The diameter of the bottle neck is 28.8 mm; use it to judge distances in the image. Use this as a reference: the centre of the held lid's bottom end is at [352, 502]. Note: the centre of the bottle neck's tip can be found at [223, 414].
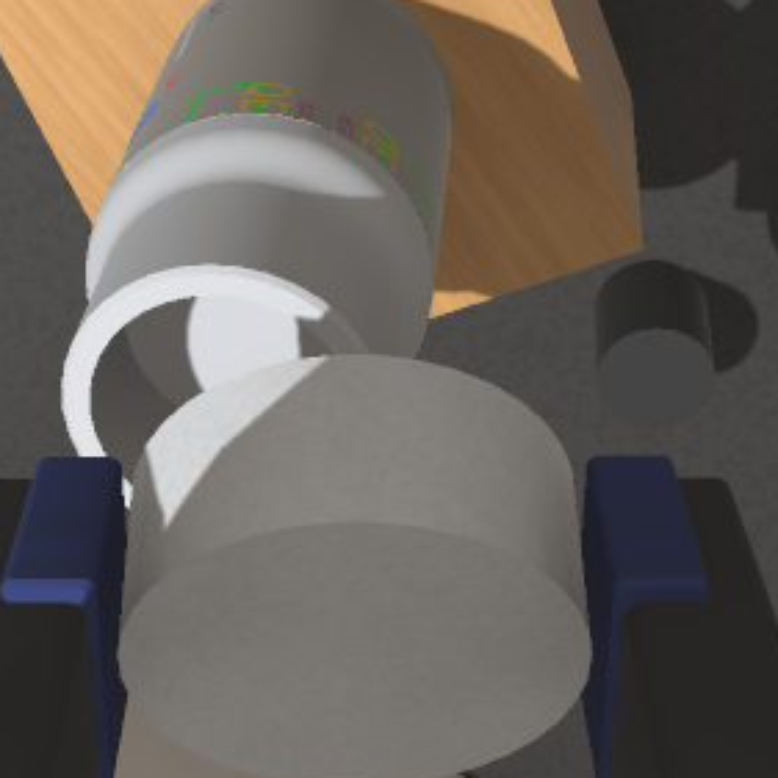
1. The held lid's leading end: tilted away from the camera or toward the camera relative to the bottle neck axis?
toward

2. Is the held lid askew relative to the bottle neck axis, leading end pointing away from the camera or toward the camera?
toward

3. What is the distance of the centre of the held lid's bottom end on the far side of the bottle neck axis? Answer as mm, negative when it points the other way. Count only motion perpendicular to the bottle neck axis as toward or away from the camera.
-8.9

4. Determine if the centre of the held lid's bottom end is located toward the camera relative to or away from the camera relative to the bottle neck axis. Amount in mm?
8.9 mm toward

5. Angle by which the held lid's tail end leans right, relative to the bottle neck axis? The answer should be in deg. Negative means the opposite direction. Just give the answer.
9

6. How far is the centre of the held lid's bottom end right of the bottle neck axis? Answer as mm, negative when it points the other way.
11.7
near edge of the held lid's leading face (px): [402, 354]
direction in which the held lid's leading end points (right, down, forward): [0.01, -0.77, 0.63]
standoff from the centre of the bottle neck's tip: 21.2 mm
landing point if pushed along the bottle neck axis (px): [375, 358]
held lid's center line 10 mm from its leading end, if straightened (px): [339, 583]
